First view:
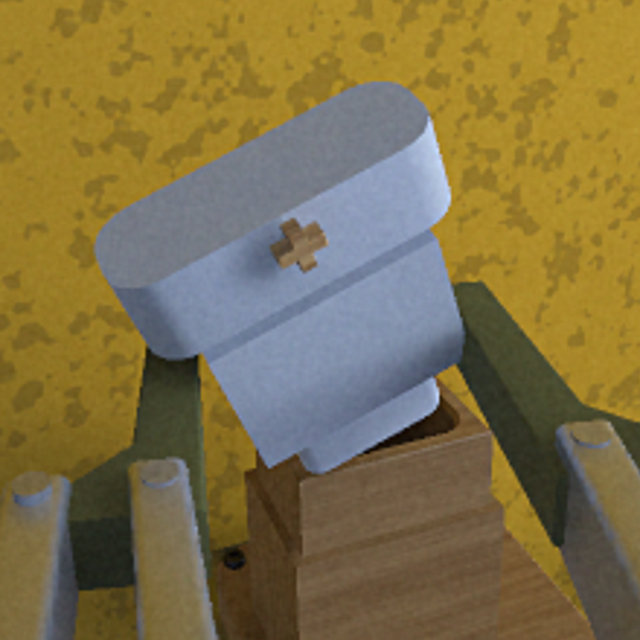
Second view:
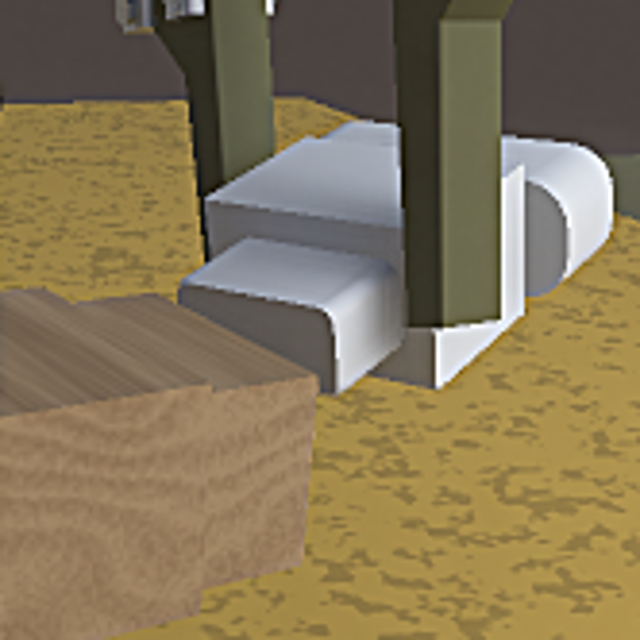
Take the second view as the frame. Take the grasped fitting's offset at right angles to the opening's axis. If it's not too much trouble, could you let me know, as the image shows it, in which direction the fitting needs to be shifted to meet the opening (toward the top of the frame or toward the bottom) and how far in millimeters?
Toward the bottom of the frame, 10.1 mm

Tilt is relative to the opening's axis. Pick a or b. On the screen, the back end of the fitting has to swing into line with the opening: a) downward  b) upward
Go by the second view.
a

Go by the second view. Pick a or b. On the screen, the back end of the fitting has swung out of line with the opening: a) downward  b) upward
b

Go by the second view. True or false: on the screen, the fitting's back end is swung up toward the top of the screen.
True

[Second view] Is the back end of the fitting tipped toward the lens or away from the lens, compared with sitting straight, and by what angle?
Away from the lens, 16°

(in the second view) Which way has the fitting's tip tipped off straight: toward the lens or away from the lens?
Toward the lens, by 16°.

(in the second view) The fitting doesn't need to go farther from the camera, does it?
No, it doesn't.

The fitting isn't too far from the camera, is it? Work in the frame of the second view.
Yes, it is.

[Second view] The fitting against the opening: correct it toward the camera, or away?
toward the camera
